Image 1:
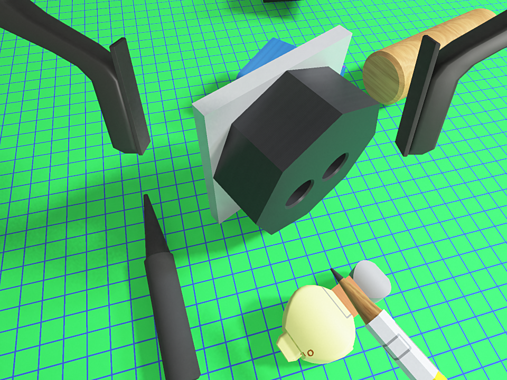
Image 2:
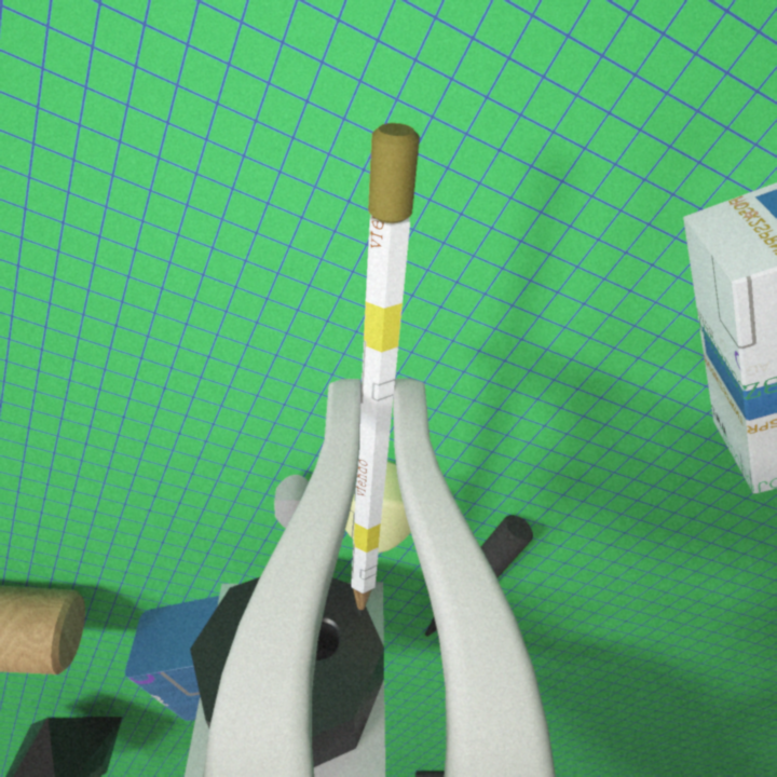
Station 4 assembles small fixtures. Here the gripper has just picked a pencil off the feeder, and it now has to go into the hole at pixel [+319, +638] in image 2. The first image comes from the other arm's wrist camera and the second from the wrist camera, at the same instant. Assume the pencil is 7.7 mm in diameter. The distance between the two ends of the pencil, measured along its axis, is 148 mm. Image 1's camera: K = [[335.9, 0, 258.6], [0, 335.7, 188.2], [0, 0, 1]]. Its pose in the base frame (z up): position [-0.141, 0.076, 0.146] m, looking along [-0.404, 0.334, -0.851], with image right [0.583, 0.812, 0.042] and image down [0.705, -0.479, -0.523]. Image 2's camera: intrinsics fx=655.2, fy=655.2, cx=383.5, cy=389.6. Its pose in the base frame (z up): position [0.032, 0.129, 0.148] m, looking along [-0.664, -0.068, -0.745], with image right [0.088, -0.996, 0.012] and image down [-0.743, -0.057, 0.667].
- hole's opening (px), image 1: (299, 194)
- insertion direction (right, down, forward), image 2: [0.00, 0.74, 0.67]

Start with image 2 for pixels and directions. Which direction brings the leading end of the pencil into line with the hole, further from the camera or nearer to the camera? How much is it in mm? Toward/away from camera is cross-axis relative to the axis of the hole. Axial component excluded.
further, 8 mm

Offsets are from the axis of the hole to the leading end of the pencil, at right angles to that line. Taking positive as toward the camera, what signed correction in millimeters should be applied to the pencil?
-8 mm
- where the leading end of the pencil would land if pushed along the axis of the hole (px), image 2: (362, 657)
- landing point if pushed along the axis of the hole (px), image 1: (272, 207)
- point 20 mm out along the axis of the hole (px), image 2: (315, 608)
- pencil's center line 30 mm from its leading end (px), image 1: (404, 352)
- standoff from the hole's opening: 28 mm
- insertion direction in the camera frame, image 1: [-0.65, -0.66, 0.37]
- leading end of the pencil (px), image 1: (330, 268)

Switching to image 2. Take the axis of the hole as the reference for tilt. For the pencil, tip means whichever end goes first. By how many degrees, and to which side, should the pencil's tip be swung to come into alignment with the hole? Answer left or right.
3 degrees, right

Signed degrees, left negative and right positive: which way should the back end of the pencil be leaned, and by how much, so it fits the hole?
-3°

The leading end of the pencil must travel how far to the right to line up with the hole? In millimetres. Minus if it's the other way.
-14
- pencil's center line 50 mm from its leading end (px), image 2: (368, 513)
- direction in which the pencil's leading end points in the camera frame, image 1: [-0.60, -0.69, 0.40]
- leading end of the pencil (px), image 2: (360, 614)
